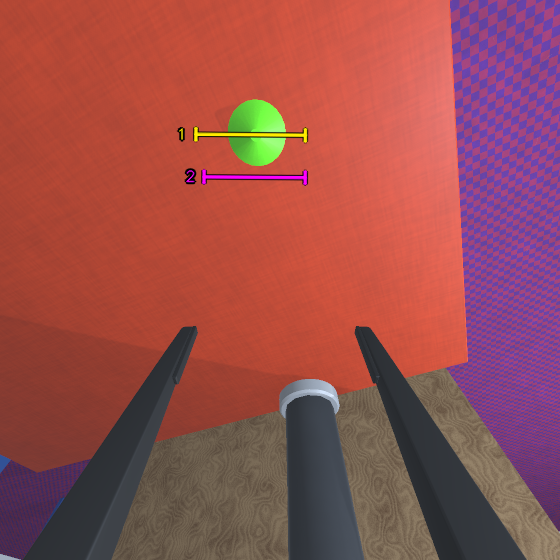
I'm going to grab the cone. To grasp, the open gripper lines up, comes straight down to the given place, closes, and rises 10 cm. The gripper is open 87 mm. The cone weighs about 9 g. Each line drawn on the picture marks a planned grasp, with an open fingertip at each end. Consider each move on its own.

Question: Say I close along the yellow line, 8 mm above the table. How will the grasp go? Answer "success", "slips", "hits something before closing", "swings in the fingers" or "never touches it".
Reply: slips

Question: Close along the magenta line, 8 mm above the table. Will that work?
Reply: No.
